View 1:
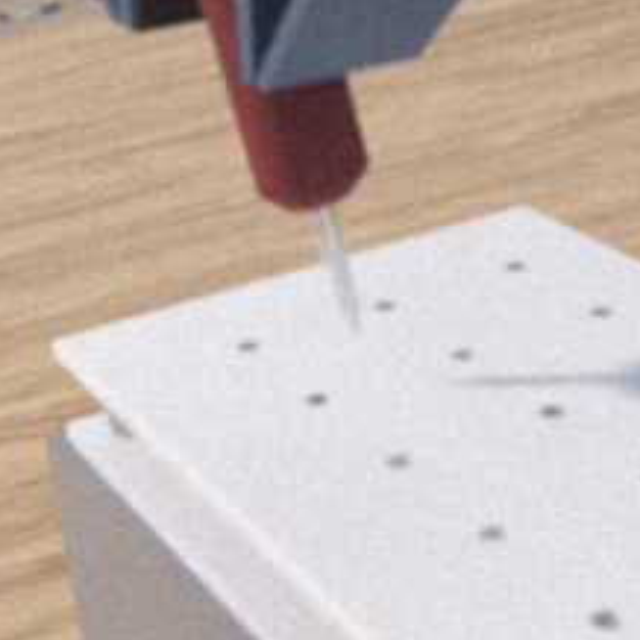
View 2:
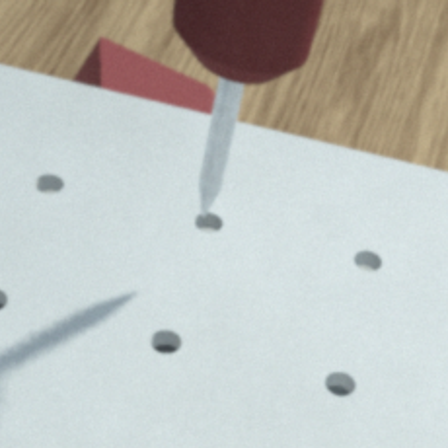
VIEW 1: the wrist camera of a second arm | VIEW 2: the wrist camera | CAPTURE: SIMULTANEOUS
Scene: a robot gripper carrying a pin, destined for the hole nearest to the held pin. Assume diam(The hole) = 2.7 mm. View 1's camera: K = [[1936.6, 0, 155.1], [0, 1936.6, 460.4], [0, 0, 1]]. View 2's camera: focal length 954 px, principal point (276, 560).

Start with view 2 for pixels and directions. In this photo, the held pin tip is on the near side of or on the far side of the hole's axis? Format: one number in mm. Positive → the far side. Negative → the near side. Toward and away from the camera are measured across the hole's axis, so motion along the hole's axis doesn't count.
-5

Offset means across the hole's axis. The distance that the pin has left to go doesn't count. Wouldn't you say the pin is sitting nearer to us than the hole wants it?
Yes

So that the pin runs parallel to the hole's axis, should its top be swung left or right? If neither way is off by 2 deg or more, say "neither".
left

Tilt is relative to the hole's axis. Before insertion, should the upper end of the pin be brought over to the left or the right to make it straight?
left

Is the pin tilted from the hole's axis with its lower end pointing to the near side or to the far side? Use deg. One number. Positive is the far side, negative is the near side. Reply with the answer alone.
-6

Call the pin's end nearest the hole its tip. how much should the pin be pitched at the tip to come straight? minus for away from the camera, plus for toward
-6°
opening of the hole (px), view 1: (319, 399)
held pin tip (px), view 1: (357, 336)
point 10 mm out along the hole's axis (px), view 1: (308, 299)
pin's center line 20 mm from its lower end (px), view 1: (300, 132)
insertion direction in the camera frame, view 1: [0.14, 0.88, 0.45]
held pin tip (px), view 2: (203, 215)
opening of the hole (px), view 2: (208, 222)
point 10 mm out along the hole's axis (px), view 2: (215, 129)
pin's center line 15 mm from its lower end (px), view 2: (239, 44)
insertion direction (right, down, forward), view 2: [-0.12, 0.48, 0.87]
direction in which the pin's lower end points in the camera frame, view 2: [-0.24, 0.57, 0.79]
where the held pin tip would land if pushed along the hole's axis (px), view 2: (200, 258)
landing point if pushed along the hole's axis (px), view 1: (362, 383)
